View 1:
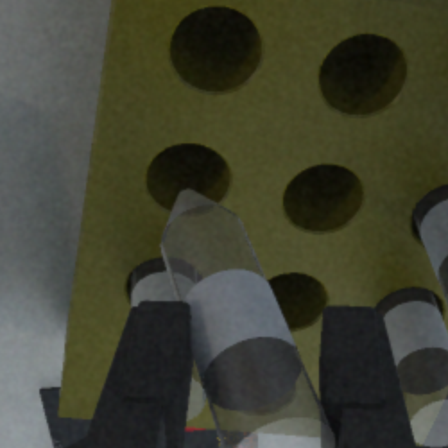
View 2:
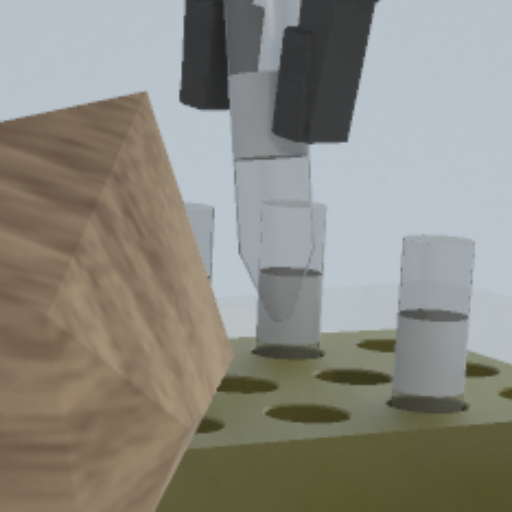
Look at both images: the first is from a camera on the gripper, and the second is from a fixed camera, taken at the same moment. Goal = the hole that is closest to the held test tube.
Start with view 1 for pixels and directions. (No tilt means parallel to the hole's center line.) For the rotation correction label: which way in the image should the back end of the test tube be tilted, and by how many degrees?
Left, 10°

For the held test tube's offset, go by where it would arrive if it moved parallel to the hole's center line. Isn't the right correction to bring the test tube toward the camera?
No
